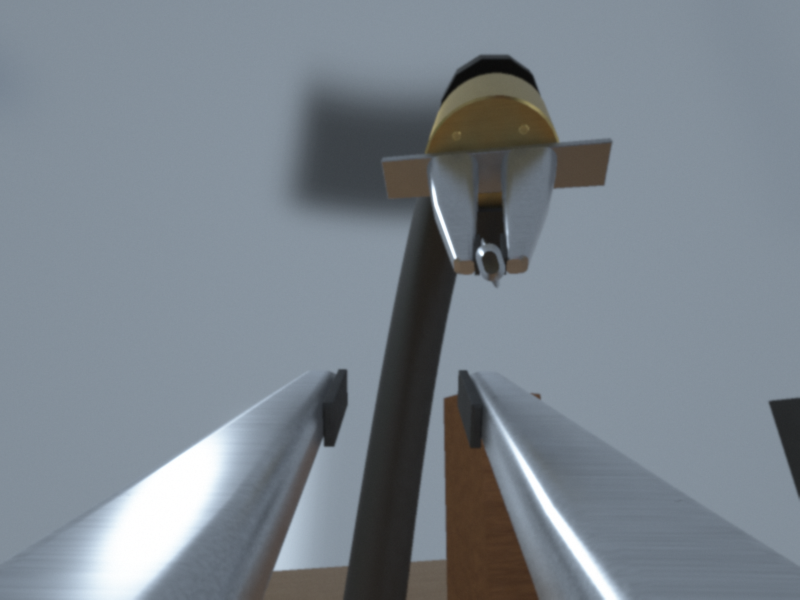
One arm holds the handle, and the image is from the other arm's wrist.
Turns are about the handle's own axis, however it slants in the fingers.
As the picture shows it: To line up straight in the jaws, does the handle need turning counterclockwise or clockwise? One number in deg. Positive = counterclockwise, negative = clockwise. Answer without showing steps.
-16.1

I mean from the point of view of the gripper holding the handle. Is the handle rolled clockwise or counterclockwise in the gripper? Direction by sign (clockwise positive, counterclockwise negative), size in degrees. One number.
16.1
